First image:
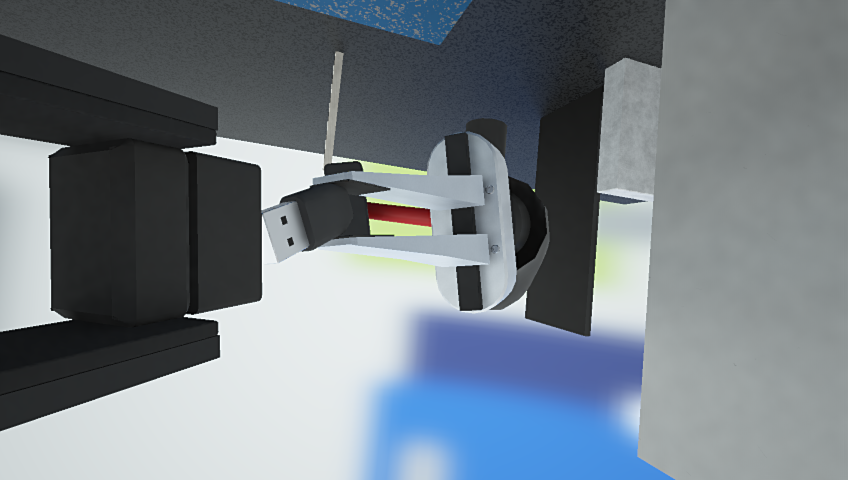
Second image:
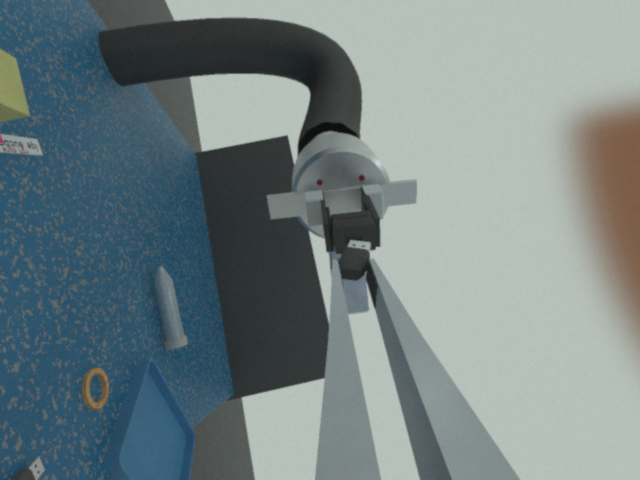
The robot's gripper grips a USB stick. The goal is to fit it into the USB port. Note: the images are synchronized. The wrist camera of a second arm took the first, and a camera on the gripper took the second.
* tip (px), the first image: (262, 239)
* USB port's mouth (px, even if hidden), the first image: (226, 233)
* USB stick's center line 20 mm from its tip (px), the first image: (315, 216)
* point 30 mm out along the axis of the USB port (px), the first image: (322, 233)
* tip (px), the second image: (360, 244)
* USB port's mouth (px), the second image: (355, 239)
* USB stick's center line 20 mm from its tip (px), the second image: (354, 261)
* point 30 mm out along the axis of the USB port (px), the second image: (362, 264)
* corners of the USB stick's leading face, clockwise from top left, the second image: (350, 239), (370, 242), (370, 249), (349, 246)
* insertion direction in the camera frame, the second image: [-0.05, -0.47, 0.88]
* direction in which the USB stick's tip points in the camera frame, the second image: [0.26, -0.47, 0.84]
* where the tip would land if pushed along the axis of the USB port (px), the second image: (357, 235)
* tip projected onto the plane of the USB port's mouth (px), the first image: (214, 240)
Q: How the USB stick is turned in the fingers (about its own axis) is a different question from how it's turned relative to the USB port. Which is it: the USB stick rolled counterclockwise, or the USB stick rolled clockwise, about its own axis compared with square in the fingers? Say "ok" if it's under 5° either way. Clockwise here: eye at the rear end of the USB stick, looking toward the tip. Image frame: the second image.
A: ok
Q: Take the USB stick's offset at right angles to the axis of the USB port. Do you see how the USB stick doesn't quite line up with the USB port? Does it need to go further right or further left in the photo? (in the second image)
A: It needs to go further left.
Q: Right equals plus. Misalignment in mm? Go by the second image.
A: 2.0 mm
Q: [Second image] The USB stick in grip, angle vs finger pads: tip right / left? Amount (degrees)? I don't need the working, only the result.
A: 18° right
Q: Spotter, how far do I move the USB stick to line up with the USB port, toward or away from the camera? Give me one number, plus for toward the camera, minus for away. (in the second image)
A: -2.7 mm
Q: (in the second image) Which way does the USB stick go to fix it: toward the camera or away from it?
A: Away from the camera, 2.7 mm.
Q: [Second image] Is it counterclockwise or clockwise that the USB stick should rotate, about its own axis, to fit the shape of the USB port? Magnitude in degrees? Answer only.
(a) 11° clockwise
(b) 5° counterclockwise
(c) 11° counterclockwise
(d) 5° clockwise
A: b
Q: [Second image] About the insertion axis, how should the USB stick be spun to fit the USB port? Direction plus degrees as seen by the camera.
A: CCW 5°
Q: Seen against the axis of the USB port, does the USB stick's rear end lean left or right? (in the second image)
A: left
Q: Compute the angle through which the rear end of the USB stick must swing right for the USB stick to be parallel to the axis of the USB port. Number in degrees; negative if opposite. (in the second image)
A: 17
